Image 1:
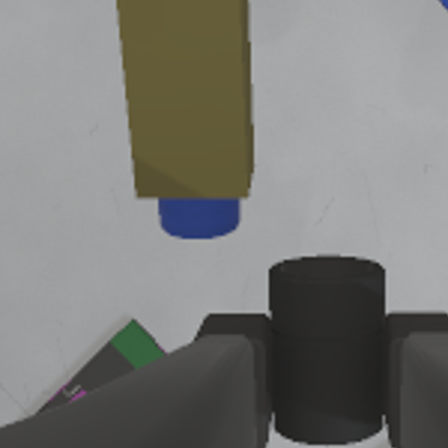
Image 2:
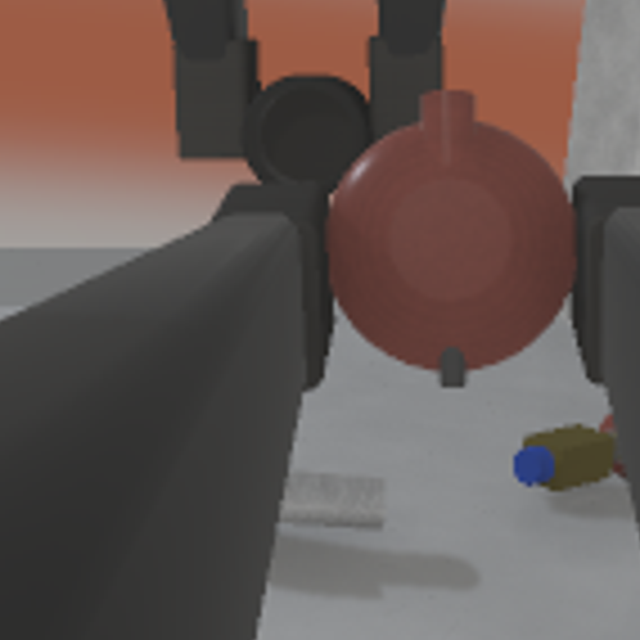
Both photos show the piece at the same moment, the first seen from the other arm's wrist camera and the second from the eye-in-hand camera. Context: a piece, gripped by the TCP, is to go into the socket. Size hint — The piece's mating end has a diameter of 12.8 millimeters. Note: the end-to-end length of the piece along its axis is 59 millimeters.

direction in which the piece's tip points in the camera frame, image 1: [-0.01, 0.86, 0.51]
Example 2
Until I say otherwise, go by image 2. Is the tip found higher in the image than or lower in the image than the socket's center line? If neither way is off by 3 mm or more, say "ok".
lower
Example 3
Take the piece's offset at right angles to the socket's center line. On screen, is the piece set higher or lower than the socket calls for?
lower
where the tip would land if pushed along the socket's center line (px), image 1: x=201, y=240
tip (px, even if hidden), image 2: x=460, y=290
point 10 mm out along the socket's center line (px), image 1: x=325, y=196
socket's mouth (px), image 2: x=304, y=137
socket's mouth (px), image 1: x=326, y=267
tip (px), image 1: x=200, y=224
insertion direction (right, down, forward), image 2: [0.01, -0.12, 0.99]
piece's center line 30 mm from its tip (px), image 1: x=187, y=30
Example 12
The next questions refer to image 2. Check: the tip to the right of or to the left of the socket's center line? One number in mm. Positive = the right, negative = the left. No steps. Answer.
+20.5
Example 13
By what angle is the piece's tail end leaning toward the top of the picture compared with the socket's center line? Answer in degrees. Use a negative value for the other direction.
+13
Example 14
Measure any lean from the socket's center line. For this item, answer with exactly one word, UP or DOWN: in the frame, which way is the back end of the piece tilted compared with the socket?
UP
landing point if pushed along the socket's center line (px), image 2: x=460, y=287
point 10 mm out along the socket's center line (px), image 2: x=295, y=140
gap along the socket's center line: 2.7 mm
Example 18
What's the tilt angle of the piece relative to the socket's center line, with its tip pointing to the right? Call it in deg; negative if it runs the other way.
+1
